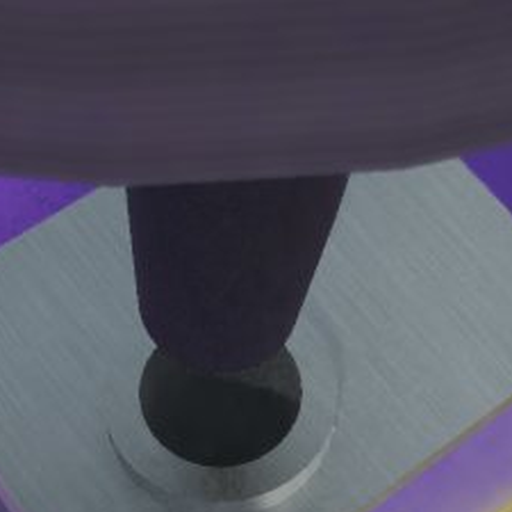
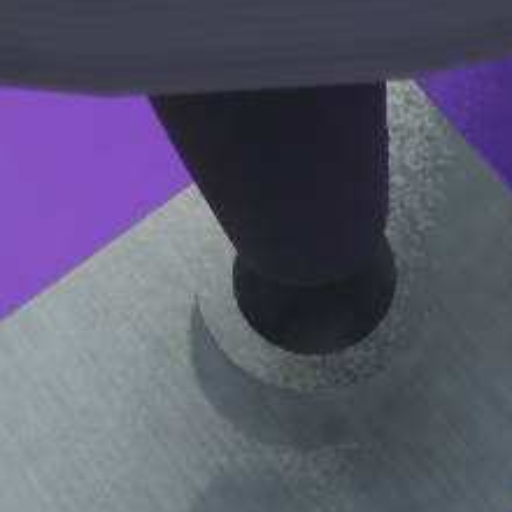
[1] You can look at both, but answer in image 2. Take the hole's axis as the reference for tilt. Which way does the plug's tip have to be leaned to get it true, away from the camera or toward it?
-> Away

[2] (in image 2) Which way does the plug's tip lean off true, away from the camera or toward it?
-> Toward

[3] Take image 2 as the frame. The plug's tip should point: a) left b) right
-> a

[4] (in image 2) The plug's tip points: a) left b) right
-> b

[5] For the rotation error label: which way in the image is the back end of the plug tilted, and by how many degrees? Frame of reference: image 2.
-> Left, 4°
